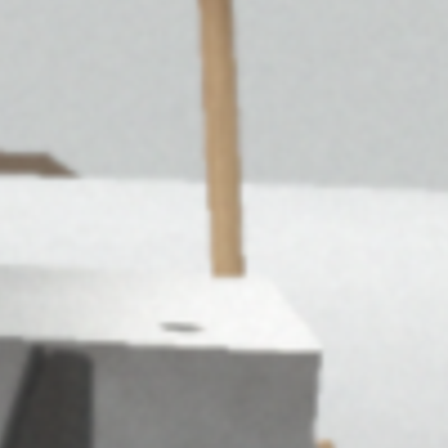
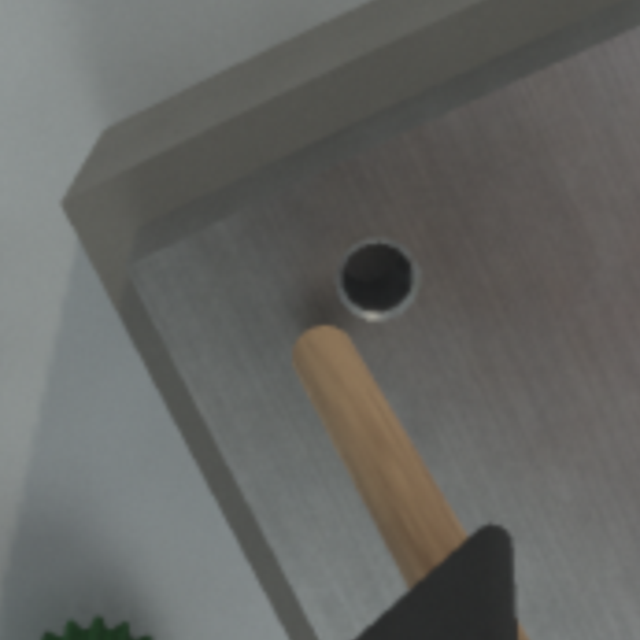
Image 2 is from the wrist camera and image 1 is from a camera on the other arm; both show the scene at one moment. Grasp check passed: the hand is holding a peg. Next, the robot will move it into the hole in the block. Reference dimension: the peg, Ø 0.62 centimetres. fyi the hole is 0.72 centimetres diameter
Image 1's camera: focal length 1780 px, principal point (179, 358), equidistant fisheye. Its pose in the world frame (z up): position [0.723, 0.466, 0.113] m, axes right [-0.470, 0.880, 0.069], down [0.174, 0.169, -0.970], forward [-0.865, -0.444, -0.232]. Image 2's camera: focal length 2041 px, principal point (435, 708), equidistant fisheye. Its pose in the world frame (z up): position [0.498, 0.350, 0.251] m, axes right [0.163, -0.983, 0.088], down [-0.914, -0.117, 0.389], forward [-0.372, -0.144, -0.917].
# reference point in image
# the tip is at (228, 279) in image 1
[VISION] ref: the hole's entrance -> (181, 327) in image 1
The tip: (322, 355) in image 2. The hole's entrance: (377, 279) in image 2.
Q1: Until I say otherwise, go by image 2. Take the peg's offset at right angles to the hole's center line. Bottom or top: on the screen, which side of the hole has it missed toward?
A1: bottom

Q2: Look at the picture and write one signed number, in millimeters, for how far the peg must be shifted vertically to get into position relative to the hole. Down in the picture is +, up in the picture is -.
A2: -5.9 mm

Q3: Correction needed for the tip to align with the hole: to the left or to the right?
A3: right

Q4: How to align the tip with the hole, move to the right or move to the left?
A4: right

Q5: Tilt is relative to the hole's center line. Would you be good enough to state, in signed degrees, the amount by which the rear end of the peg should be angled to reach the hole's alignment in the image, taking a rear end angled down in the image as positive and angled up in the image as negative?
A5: -10°

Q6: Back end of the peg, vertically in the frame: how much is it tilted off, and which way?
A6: 10°, down

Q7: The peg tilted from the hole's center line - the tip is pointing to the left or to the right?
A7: left

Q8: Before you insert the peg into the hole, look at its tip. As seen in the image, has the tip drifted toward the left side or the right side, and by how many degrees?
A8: The left side, 10 degrees
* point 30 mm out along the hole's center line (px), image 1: (193, 151)
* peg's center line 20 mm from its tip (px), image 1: (223, 162)
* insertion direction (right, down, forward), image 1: [-0.07, 0.97, 0.23]
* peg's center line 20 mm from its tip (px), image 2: (369, 439)
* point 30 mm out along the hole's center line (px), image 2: (398, 344)
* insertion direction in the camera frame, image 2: [-0.09, -0.39, 0.92]
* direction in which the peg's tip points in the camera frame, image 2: [-0.26, -0.53, 0.81]
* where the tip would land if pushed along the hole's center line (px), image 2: (319, 337)
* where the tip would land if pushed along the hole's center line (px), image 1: (224, 325)
